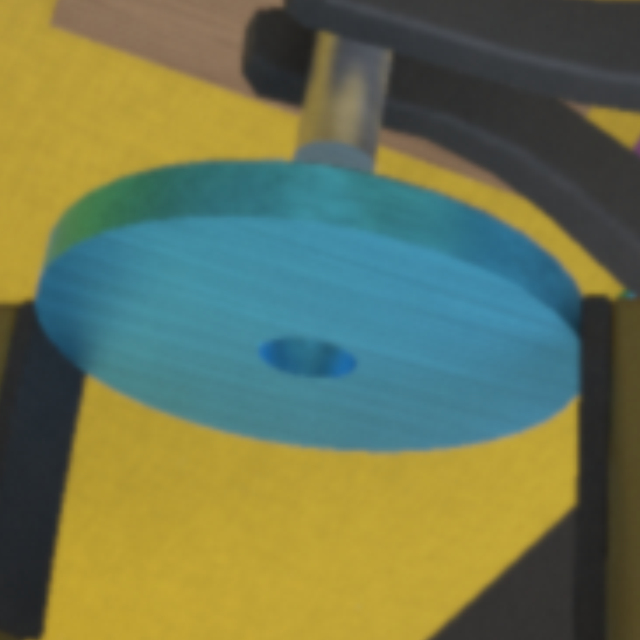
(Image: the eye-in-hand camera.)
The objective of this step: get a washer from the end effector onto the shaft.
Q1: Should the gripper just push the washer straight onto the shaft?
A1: Yes. It's lined up and straight, so guide it straight on.
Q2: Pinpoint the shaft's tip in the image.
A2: (333, 164)
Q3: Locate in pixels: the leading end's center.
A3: (314, 306)
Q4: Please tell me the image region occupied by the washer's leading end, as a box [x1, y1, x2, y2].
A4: [48, 155, 587, 407]
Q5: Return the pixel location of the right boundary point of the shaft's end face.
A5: (374, 170)
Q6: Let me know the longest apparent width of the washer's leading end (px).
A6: 543
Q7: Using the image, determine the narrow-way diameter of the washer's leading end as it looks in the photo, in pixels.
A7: 240
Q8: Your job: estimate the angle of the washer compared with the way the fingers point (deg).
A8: 0
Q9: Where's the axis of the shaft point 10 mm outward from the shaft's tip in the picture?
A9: (315, 281)
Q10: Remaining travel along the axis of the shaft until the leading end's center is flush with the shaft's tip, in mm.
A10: 12.0 mm
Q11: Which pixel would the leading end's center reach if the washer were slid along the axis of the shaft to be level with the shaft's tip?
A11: (335, 165)
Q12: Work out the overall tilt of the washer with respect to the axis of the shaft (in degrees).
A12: 0
